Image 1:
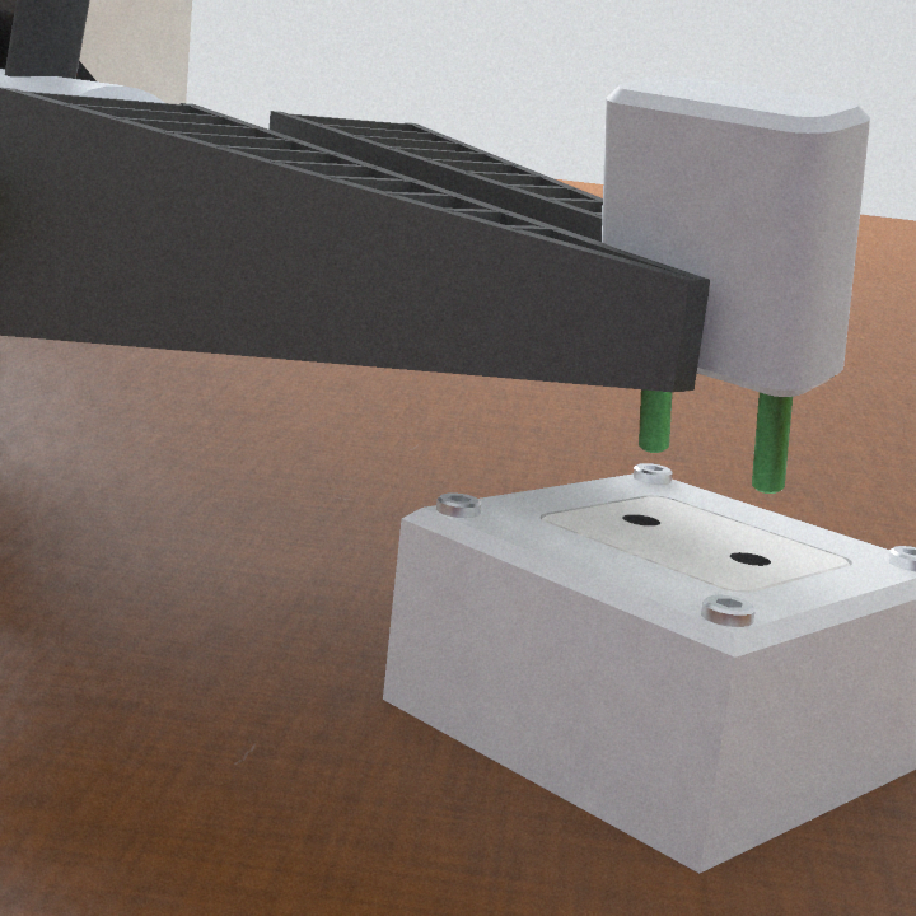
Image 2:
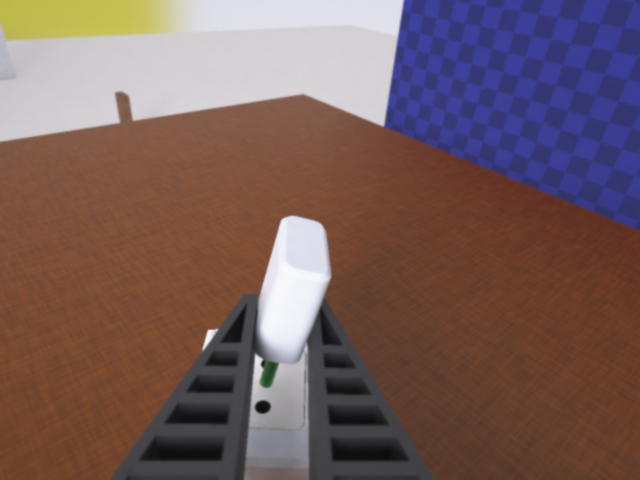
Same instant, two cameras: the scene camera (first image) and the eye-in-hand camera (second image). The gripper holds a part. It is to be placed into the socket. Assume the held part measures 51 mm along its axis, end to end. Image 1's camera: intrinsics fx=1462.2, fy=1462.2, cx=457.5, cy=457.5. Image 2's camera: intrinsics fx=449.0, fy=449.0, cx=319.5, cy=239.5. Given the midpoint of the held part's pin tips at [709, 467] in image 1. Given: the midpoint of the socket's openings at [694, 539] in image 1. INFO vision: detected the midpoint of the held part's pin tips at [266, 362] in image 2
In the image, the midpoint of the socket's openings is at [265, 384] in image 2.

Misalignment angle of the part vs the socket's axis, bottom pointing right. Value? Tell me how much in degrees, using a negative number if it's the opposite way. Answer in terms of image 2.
-12.5
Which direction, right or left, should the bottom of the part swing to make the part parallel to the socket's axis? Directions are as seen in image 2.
Right
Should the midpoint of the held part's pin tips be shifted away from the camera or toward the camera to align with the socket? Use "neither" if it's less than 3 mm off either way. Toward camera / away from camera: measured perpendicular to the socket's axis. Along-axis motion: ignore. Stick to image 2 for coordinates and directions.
neither
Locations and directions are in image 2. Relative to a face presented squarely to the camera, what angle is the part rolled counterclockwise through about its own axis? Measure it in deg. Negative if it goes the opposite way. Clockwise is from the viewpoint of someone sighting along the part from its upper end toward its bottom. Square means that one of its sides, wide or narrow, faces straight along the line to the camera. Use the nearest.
10.4
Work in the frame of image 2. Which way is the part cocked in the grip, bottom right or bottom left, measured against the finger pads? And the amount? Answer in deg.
12.4 degrees left
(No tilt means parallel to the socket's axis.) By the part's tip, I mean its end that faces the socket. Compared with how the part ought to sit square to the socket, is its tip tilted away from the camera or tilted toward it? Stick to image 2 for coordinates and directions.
Toward it
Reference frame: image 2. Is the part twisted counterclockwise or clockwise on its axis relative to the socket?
Counterclockwise
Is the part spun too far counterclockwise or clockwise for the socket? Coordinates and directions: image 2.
Counterclockwise
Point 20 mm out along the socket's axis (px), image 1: [715, 399]
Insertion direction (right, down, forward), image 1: [-0.11, 0.96, 0.24]
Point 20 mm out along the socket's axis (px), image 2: [265, 345]
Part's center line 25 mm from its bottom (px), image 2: [284, 308]
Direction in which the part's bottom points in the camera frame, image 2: [-0.28, 0.83, 0.48]
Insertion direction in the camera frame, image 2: [-0.07, 0.84, 0.54]
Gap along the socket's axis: 11 mm
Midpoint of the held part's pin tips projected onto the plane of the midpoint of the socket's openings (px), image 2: [266, 382]
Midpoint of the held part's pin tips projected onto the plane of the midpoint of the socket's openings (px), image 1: [697, 541]
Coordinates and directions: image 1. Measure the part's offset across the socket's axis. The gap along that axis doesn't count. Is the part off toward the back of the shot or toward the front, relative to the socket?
Toward the front
